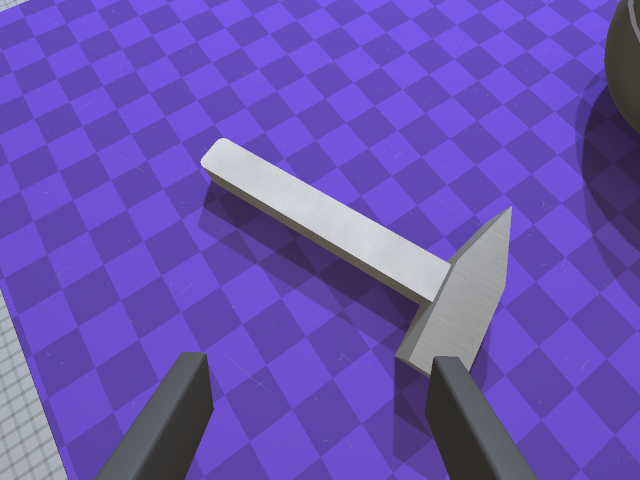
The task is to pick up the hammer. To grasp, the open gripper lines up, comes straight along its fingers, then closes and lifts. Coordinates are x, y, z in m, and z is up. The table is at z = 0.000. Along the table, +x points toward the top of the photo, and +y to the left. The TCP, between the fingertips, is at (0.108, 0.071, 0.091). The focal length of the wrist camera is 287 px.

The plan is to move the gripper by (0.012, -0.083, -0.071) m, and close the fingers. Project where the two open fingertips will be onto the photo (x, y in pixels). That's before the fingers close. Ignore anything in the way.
(412, 332) and (529, 334)

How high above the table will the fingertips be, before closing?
0.019 m

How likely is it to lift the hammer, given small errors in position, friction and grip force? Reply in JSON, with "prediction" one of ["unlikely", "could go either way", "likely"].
{"prediction": "unlikely"}
